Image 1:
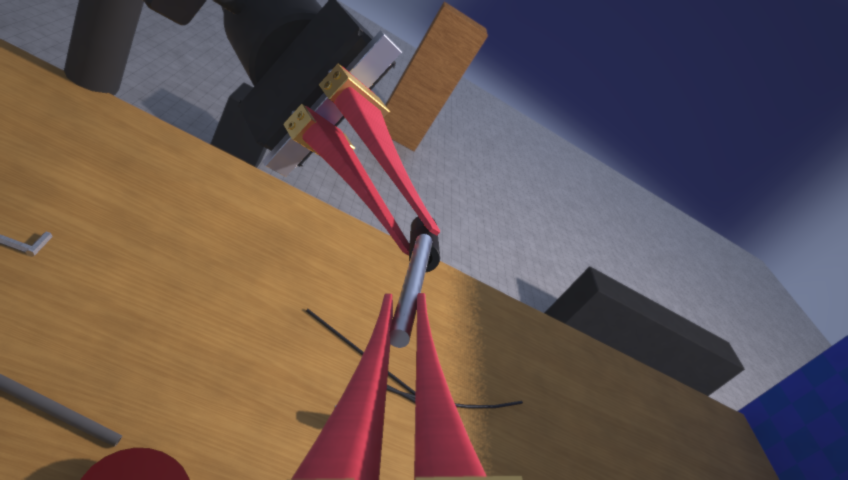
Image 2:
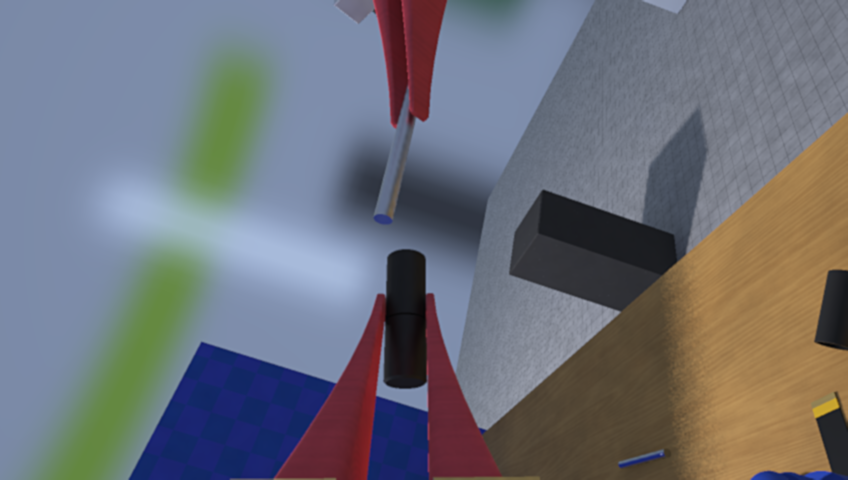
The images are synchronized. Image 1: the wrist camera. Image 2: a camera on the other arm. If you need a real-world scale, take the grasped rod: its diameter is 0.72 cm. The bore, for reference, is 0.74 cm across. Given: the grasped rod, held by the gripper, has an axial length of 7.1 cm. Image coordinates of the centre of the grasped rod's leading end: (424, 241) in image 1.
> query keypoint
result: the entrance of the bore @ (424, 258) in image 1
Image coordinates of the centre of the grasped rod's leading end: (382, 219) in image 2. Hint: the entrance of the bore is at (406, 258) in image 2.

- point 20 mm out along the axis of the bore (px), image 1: (424, 275)
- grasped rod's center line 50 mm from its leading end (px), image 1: (407, 303)
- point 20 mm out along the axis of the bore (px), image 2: (406, 213)
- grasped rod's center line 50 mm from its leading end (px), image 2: (406, 120)
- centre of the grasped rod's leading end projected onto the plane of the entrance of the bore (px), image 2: (382, 246)
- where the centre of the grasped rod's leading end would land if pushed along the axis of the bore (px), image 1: (423, 233)
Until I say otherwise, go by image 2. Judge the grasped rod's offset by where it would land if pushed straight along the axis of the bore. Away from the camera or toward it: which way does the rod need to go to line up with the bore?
away
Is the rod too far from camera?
No
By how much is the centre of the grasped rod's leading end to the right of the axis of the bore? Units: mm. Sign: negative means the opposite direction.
-9.1
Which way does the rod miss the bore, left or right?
left
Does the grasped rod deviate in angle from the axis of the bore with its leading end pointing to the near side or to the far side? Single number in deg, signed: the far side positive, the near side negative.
0.8
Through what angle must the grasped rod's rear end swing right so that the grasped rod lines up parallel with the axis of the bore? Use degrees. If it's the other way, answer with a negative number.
-9.9
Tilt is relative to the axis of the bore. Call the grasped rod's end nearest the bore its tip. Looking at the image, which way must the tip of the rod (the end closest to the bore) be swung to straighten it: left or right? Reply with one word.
right
